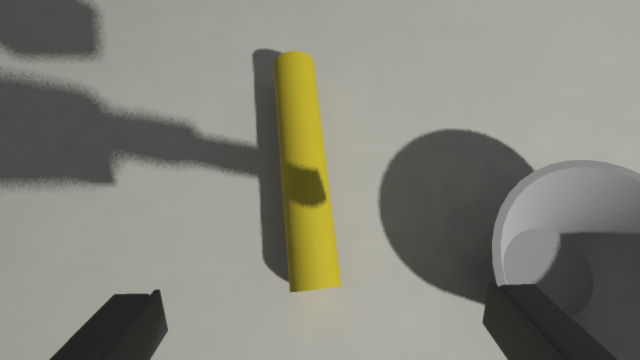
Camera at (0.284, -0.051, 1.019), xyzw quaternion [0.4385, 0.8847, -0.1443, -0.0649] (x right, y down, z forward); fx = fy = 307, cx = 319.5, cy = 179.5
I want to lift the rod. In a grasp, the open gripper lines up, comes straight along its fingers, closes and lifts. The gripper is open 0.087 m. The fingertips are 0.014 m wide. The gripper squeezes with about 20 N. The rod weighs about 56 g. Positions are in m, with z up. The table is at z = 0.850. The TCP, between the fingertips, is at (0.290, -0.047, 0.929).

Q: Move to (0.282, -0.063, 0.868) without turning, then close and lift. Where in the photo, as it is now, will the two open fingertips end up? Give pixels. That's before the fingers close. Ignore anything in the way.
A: (217, 262) and (399, 258)

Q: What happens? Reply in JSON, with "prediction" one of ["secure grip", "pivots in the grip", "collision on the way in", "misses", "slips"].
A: {"prediction": "secure grip"}

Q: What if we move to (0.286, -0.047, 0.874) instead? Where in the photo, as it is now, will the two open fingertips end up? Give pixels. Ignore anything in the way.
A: (231, 291) and (427, 286)

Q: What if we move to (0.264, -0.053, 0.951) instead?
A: (179, 205) and (564, 195)

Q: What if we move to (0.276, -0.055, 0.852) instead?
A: (244, 264) and (409, 260)

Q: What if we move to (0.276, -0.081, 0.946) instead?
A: (75, 181) and (422, 172)
